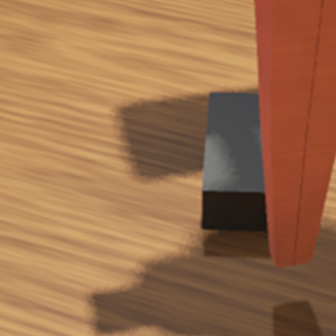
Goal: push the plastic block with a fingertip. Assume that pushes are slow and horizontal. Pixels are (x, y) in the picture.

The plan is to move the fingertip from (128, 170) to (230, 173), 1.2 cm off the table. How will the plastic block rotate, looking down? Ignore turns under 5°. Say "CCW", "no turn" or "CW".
CCW
